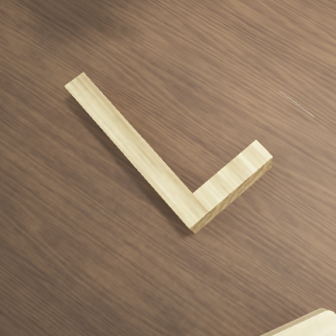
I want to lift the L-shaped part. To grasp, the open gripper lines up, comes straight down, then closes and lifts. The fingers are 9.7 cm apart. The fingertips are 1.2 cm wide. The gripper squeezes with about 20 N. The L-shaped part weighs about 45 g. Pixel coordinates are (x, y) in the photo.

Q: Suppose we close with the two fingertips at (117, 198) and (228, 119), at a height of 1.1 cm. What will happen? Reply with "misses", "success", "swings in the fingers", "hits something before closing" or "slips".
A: success
